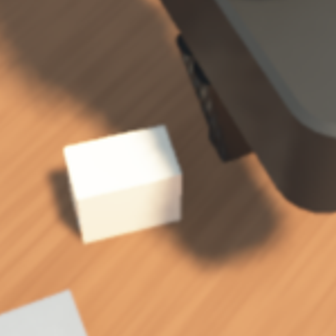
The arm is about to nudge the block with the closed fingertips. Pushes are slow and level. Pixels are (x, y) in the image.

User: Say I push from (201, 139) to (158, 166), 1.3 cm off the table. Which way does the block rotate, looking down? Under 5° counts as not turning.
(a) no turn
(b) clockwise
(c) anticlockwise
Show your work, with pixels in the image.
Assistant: In the image, it goes mostly left.
The center of mass is at (123, 184). Projected to the push's height, it's at (124, 189).
The push's line passes through the center of mass.
Pushing left, through the center of mass, slides it with almost no turn.
Answer: a
